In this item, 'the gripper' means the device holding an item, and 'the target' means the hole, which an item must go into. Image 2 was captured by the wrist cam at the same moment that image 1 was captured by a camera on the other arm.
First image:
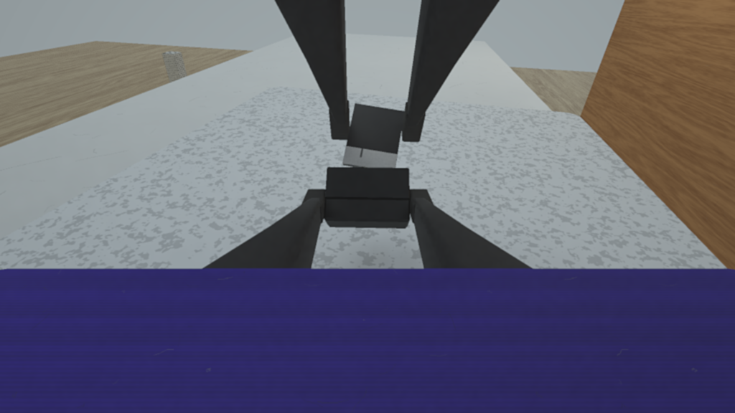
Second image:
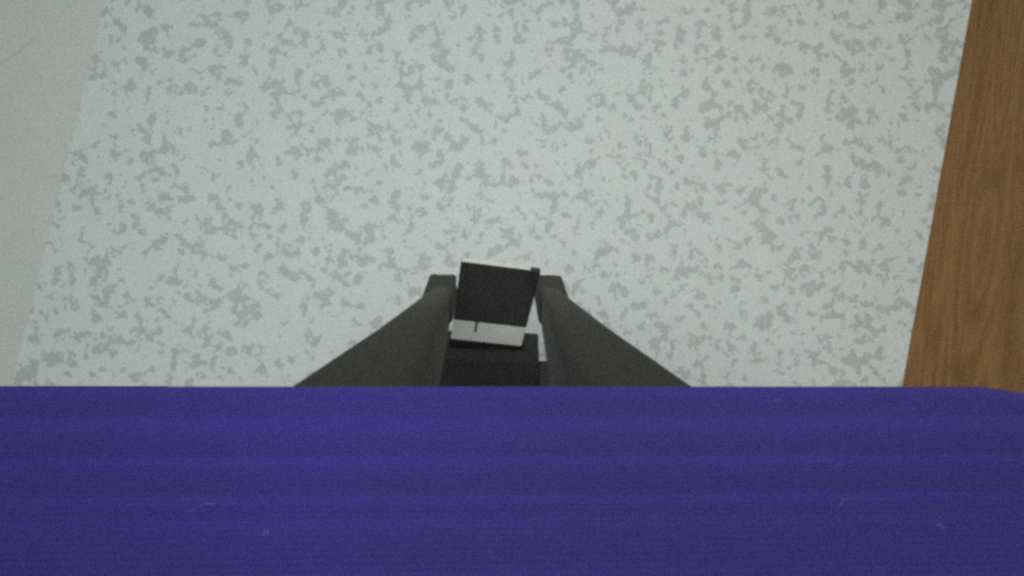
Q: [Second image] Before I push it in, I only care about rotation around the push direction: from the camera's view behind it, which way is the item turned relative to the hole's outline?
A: Counterclockwise
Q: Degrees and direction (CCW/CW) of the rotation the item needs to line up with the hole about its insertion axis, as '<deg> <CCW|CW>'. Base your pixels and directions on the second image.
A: 3 CW
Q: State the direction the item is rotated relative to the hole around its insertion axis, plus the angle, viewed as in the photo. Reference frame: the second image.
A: counterclockwise, 3°
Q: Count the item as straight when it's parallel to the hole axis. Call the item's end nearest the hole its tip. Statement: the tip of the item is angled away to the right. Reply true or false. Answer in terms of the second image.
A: false
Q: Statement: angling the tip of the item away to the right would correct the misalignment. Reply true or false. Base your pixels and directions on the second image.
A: true
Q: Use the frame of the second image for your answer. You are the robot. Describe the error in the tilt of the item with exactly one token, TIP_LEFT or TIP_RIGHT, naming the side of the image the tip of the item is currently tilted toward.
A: TIP_LEFT
